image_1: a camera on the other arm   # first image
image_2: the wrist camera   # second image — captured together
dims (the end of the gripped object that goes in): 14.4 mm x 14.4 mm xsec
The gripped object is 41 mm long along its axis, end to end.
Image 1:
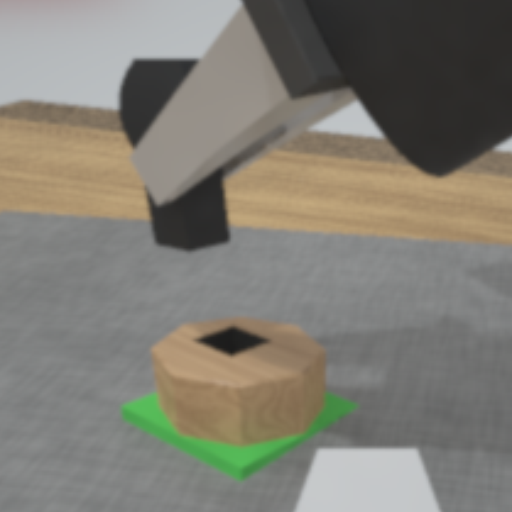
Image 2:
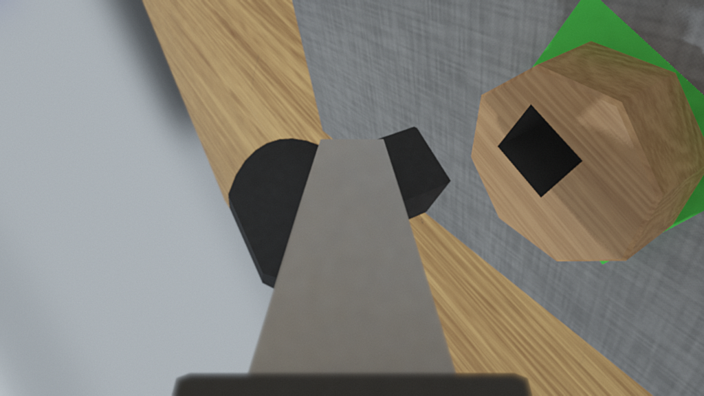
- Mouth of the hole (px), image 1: [232, 340]
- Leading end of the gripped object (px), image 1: [193, 243]
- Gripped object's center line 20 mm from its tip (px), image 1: [180, 159]
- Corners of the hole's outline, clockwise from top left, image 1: [191, 340], [233, 325], [272, 340], [231, 356]
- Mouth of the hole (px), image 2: [536, 152]
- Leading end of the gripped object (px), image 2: [423, 170]
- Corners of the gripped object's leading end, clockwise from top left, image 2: [417, 127], [450, 180], [428, 209], [399, 160]
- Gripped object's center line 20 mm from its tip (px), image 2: [343, 200]
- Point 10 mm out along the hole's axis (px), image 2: [505, 169]
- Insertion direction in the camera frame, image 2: [0.83, -0.41, 0.39]
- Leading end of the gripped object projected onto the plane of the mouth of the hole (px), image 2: [502, 129]
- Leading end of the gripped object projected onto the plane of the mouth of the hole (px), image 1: [201, 334]
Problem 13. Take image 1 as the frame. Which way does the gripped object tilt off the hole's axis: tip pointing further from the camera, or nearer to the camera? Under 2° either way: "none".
Nearer
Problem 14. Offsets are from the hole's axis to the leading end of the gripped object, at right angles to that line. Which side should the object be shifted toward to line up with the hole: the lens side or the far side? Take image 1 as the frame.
the lens side
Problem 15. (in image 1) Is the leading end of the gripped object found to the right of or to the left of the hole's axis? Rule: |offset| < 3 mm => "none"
Left
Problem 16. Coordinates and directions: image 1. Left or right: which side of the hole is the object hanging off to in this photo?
left
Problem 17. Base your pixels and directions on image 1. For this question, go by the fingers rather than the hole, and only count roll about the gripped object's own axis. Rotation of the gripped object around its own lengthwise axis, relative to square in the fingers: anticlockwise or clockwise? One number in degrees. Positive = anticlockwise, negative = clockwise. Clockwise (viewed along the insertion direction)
-20
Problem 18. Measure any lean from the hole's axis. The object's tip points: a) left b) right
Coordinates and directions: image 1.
b
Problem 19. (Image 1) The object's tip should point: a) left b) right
a
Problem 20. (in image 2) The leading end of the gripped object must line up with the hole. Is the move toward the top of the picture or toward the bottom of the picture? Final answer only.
Down
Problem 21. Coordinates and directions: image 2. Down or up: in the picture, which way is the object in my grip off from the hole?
up
